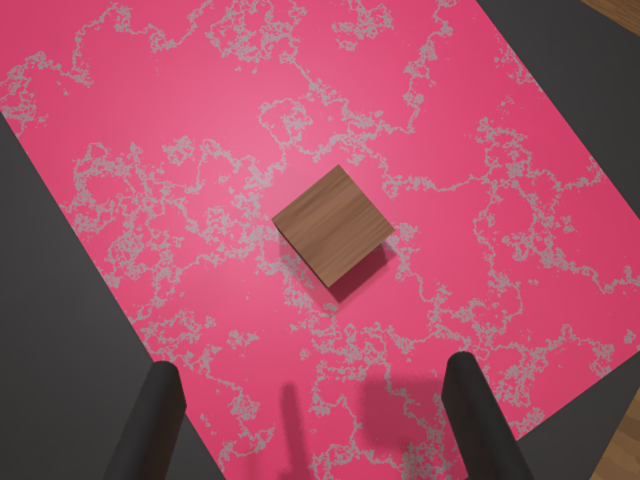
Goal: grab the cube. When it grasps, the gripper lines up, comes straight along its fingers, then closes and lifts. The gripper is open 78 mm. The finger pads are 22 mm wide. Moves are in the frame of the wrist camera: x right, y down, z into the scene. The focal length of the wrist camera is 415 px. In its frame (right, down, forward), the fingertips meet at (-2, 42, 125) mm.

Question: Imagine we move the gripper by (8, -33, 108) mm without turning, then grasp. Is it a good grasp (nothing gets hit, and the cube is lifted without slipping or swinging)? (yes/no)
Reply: no
